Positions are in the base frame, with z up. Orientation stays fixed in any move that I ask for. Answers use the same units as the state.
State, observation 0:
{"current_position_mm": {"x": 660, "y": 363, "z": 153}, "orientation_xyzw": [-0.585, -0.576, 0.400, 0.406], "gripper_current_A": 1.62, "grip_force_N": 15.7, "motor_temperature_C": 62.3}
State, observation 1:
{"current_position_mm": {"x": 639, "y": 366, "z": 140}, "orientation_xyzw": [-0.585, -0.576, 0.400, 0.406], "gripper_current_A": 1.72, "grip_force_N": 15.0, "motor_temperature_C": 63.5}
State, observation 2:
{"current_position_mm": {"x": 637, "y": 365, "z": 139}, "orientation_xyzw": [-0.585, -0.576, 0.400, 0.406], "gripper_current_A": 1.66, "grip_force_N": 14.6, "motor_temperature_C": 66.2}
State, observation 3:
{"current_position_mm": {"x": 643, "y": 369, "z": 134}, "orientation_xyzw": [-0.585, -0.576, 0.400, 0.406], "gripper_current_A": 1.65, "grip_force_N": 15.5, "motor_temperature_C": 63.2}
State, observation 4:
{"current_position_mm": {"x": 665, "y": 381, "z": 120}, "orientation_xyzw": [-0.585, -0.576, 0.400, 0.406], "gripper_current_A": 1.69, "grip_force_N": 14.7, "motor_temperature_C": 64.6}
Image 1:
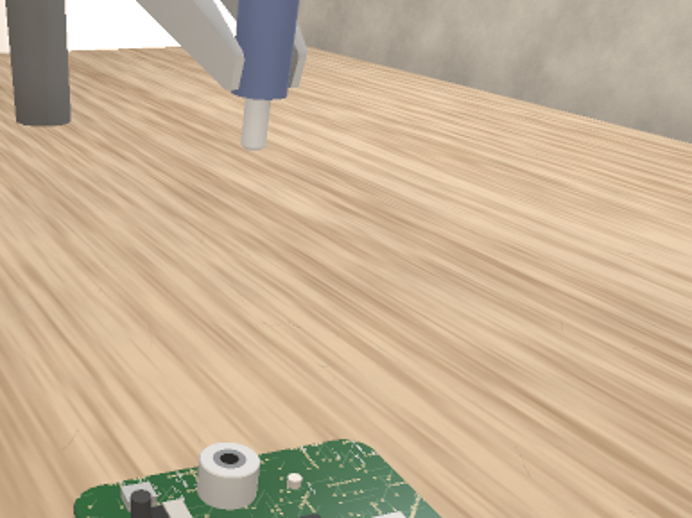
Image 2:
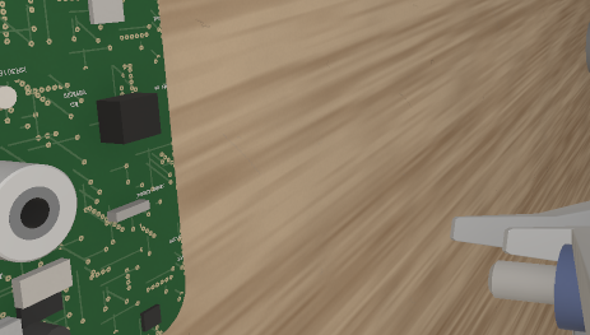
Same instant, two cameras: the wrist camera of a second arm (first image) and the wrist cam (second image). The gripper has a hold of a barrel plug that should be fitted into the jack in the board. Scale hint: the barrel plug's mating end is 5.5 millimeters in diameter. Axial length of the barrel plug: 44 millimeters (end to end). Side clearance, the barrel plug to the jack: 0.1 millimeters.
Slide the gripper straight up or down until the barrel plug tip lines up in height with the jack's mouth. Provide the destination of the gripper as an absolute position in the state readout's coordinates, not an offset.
{"x": 665, "y": 381, "z": 32}
